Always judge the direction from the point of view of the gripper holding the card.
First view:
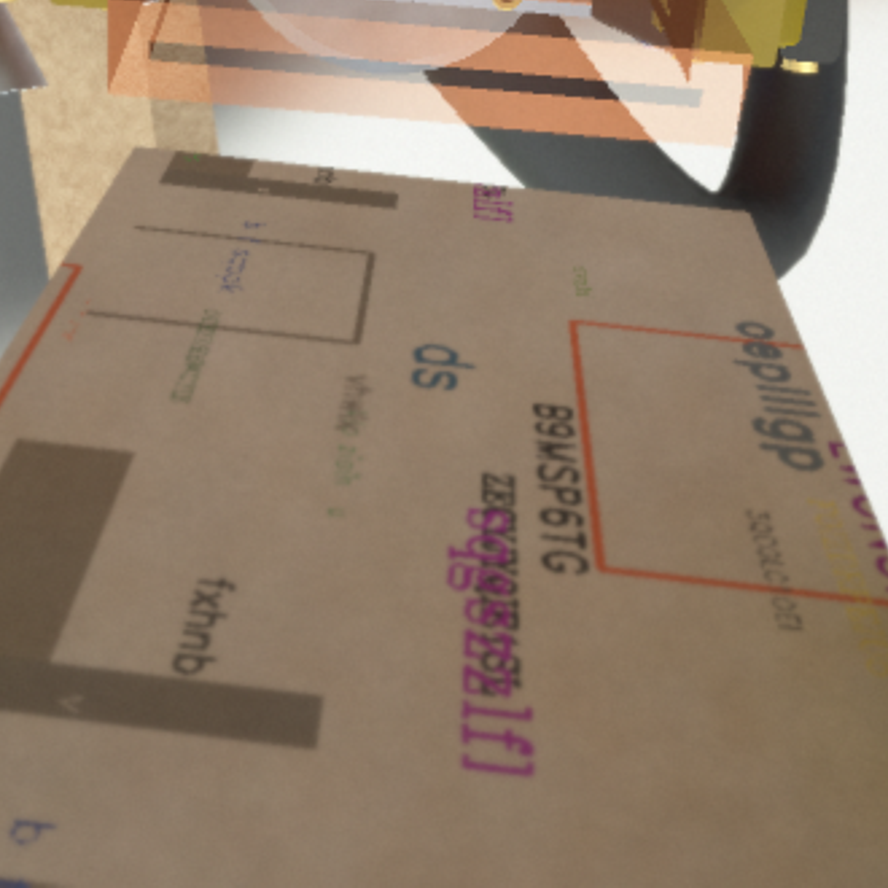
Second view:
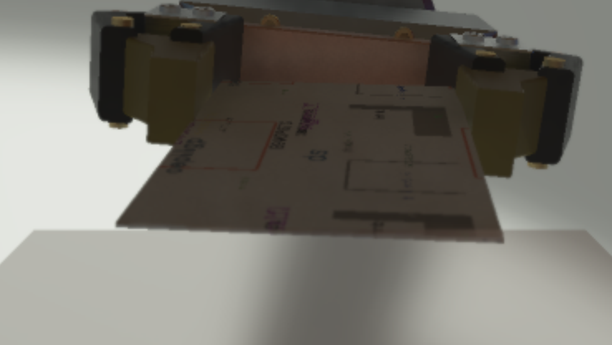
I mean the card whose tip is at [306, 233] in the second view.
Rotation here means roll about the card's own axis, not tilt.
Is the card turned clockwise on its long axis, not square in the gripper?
Yes

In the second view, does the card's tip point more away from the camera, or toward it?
Toward

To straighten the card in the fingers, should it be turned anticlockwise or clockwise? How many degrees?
5° anticlockwise
